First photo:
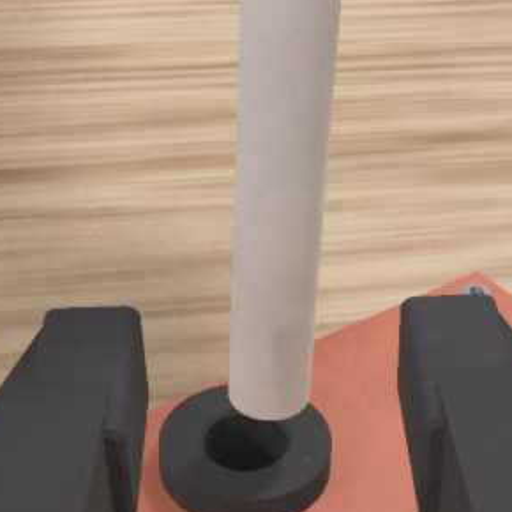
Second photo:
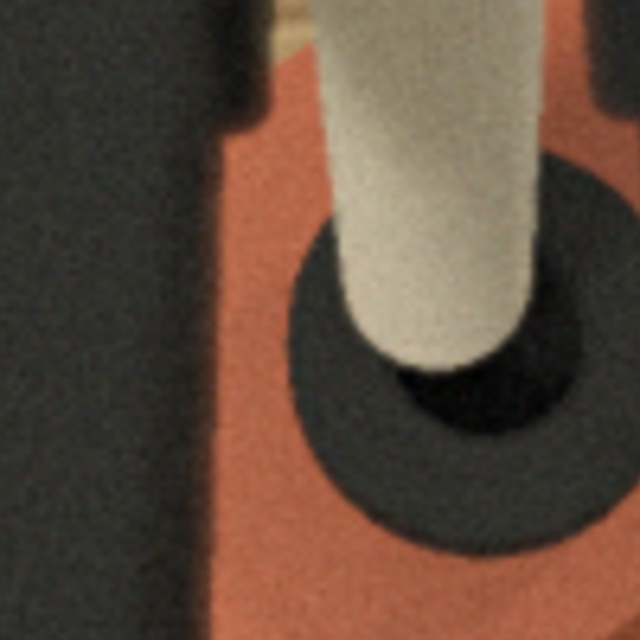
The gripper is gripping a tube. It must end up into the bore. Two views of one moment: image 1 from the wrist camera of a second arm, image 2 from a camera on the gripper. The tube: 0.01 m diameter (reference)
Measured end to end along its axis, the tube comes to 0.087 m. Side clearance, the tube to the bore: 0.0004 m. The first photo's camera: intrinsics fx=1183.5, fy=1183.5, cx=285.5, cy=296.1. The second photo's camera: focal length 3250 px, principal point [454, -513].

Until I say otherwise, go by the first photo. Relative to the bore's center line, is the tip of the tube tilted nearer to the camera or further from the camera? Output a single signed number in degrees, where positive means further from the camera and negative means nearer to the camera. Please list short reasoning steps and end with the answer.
If it were straight, the tube would be seen about 50° from end-on
It's seen about 50° from end-on
Its top leans 50 - 50 = 0°
Final answer: 0
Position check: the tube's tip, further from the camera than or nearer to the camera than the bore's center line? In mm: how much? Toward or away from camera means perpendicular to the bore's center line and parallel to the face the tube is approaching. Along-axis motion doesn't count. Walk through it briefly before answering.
The first photo: tip at [268, 393], bore at [245, 438]
The second photo: tip at [436, 274], bore at [486, 334]
Let g be the gap along the axis, d the offset away from the first photo's camera, and s the offset to the right in the first photo
s ≈ 2.8 mm
In the first photo it looks 5.5 mm out along the axis: 0.74 g + 0.67 d - 0.01 s = 5.5
In the second photo it looks 2.8 mm out along the axis: 0.26 g - 0.96 d - 0.08 s = 2.8
Solving: g = 8.3 mm, d = -0.9 mm
Final answer: 0.9 mm nearer
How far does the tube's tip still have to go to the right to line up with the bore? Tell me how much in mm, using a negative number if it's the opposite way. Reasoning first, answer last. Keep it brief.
Tip at [268, 393], bore at [245, 438]
Gap along the axis ≈ 8.3 mm
Pushed straight in, it lands at [267, 443]
Its miss has a component of 22.1 px to the right
Scale that way ≈ 7.83 px/mm
Offset = 22.1 / 7.83 = 2.8 mm
Final answer: -2.8
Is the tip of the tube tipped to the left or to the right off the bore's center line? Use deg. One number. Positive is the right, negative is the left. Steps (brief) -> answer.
Tip at [268, 393]
30 mm back along its center line: [280, 182]
If it were straight, that would be at [275, 182]
The difference has a component of 5.4 px to the right
At about 9.2 px/mm, that's 5.4 / 9.2 = 0.6 mm
Its top leans asin(0.6 / 30) = 1° that way, so its tip points to the left
Final answer: -1
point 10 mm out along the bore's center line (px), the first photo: [246, 377]
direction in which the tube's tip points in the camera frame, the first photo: [-0.05, 0.81, 0.58]
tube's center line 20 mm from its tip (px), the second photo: [432, 154]
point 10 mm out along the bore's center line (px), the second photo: [490, 282]
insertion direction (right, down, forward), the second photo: [-0.01, 0.50, 0.87]
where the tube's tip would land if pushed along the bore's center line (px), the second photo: [435, 317]
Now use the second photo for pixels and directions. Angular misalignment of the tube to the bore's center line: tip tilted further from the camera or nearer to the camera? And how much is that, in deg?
0°
